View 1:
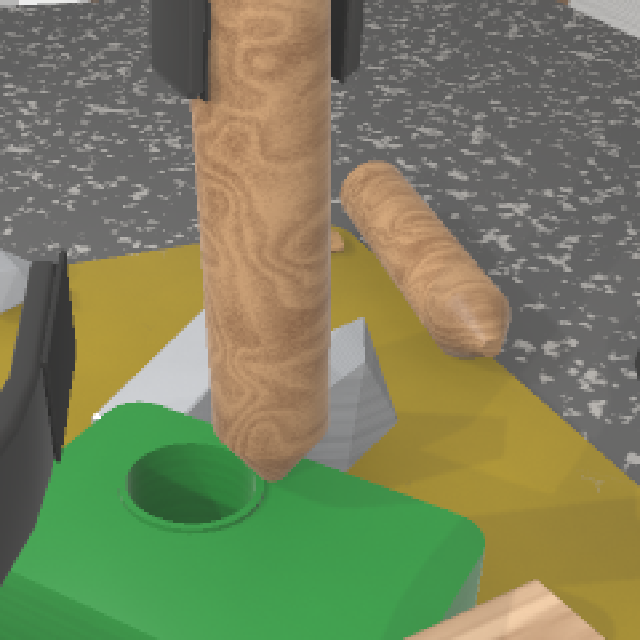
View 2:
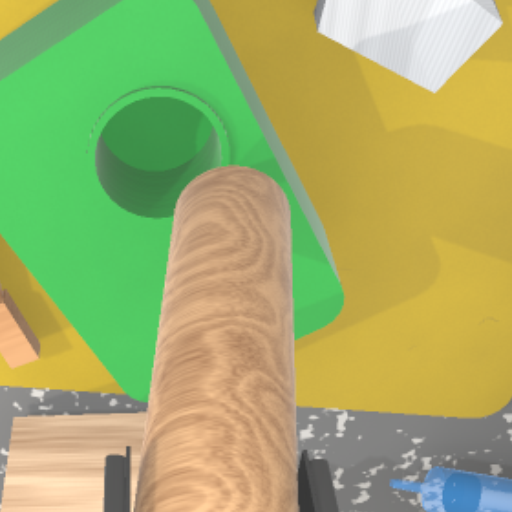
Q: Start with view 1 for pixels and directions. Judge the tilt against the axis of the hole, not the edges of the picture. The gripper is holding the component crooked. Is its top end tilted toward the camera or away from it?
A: toward
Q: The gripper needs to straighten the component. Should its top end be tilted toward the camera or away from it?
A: away
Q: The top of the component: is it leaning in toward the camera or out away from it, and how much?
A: In toward the camera, 5.4 degrees
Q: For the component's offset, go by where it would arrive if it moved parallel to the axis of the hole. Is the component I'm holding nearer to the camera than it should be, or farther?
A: It's farther than it should be.
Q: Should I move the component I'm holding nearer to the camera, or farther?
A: I should move it nearer.
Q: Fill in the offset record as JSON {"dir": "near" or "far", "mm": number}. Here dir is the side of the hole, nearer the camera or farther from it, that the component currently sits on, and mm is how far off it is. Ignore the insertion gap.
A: {"dir": "far", "mm": 3.7}
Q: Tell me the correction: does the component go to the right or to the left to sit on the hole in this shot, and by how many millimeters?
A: To the left, 17.2 millimeters
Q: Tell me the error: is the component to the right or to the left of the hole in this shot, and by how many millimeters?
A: To the right, 17.2 millimeters
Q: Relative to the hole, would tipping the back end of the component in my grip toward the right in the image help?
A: Yes
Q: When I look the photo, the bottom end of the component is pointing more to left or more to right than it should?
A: right
